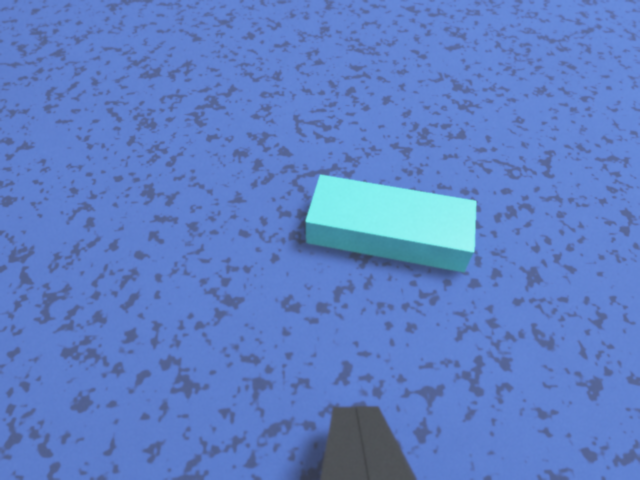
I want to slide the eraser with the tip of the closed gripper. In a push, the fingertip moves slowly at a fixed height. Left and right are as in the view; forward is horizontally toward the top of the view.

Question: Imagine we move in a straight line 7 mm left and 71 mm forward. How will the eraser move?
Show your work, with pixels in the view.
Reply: The push goes from [354, 425] to [324, 201].
In the view, it goes mostly up.
The center of mass is at [390, 222].
The push's line passes left of the center of mass.
Pushing up, left of the center of mass, turns it clockwise.
Answer: It slides, and turns clockwise by about 30° (seen from above).
